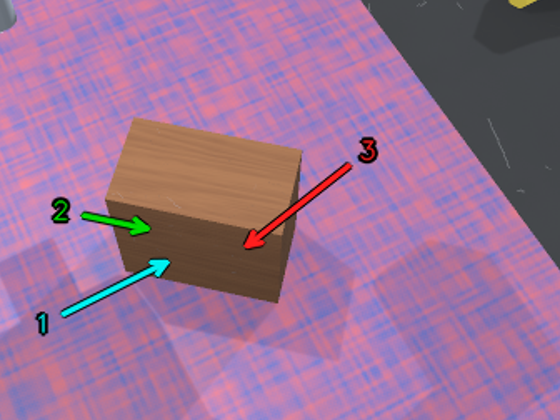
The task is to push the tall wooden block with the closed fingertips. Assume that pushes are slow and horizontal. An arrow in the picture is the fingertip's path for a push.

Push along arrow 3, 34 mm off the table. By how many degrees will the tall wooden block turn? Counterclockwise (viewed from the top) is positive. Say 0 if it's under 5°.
-26
